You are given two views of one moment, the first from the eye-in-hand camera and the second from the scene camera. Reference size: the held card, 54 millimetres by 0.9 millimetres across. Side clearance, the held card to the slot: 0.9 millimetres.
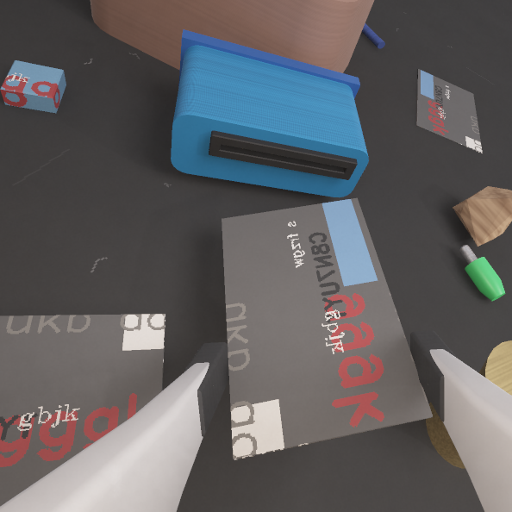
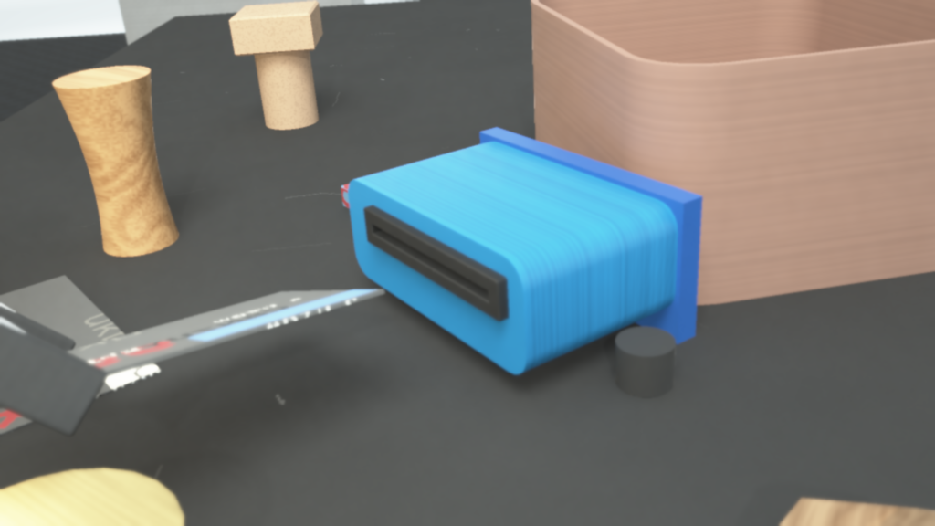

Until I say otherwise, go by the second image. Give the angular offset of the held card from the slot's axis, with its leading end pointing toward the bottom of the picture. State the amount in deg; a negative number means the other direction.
3

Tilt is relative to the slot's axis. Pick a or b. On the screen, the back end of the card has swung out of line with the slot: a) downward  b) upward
b

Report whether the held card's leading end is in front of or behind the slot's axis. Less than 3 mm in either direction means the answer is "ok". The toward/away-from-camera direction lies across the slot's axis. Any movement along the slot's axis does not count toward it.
ok

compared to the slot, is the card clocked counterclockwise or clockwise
counterclockwise

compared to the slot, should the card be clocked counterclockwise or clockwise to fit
clockwise

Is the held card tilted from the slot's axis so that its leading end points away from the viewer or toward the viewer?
away

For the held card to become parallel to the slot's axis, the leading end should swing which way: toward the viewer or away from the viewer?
toward
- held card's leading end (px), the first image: (290, 208)
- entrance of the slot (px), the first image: (286, 159)
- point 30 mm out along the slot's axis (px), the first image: (290, 212)
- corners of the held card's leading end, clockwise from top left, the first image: (225, 217), (353, 198), (353, 199), (225, 219)
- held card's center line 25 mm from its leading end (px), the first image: (300, 258)
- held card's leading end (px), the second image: (328, 292)
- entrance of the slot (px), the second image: (424, 259)
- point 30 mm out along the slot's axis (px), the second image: (321, 295)
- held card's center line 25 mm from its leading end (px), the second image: (233, 319)
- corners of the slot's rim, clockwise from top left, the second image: (371, 224), (487, 291), (487, 301), (372, 233)
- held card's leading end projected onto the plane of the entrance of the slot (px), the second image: (424, 259)
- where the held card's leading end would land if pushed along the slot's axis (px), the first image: (286, 159)

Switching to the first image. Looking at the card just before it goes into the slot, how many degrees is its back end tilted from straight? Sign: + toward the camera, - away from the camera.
+4°
